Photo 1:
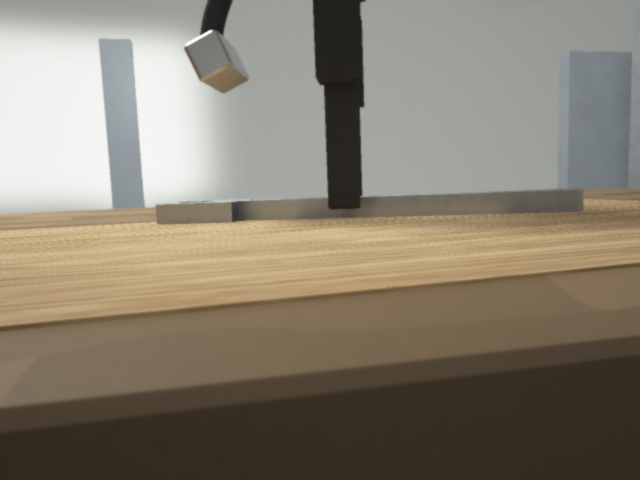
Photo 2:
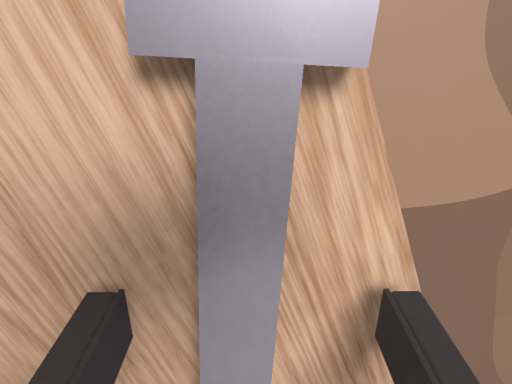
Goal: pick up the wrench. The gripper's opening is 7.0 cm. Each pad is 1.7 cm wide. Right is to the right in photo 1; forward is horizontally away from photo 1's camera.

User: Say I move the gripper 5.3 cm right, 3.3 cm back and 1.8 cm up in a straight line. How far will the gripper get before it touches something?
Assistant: All the way
